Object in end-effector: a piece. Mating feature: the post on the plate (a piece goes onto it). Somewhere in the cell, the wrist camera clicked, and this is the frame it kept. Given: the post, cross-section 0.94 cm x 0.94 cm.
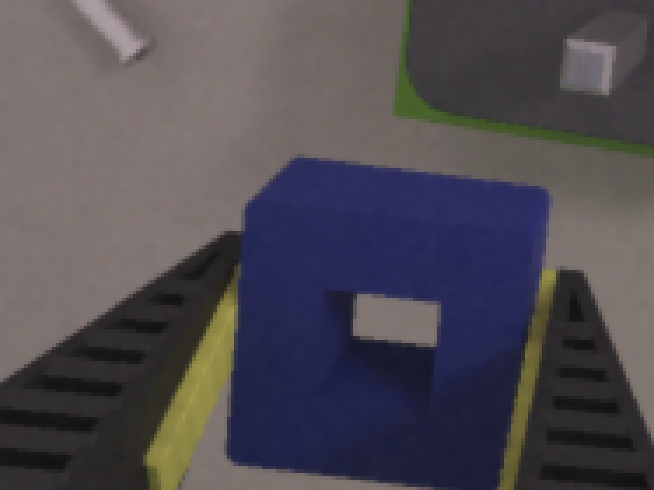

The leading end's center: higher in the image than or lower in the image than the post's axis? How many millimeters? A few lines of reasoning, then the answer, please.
Leading end at (409, 293), post at (585, 68)
Gap along the axis ≈ 86.0 mm
Pushed straight on, it lands at (575, 120)
Its miss has a component of 51.9 px toward the bottom of the picture
Scale that way ≈ 5.39 px/mm
Offset = 51.9 / 5.39 = 9.6 mm
Answer: lower, 9.6 mm
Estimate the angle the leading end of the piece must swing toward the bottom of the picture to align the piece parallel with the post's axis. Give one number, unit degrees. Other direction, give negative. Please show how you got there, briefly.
Leading end at (409, 293)
10 mm back along its center line: (381, 342)
If it were straight, that would be at (374, 330)
The difference has a component of 12.0 px toward the bottom of the picture
At about 9.8 px/mm, that's 12.0 / 9.8 = 1.2 mm
Its rear end leans asin(1.2 / 10) = 7° that way, so its leading end points toward the top of the picture
Answer: 7
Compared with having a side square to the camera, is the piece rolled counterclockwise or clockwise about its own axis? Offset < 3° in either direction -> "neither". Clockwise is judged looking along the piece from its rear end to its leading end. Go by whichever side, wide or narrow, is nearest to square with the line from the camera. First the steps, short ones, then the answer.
Across its leading end, its midline runs from (280, 277) to (538, 309)
Square to the camera, that would run from (293, 231) to (523, 354)
So it's rolled about 22° counterclockwise
Answer: counterclockwise
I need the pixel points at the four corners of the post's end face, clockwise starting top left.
(570, 48), (604, 53), (600, 88), (565, 83)
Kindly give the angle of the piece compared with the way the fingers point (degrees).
22°
